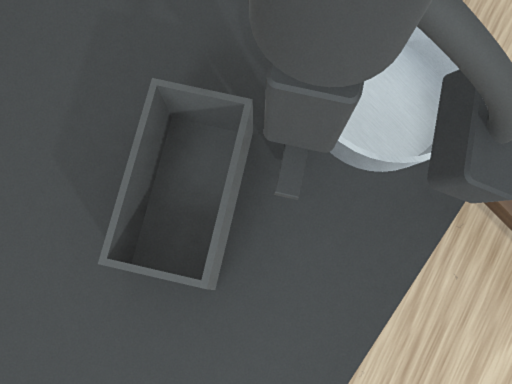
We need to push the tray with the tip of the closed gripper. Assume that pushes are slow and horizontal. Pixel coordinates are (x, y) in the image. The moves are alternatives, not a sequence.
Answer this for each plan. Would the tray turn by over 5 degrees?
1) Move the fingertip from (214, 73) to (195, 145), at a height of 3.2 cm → No.
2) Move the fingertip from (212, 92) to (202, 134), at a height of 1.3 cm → No.
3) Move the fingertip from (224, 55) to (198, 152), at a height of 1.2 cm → No.
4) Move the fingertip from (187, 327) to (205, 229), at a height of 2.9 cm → Yes.
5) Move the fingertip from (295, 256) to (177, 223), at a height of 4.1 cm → Yes.
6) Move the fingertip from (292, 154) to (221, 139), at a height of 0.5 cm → Yes.
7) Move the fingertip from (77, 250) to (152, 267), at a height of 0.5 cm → Yes.
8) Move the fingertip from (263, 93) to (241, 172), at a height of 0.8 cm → Yes.
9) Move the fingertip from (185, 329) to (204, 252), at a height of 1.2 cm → Yes.
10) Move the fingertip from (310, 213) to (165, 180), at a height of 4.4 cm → No.
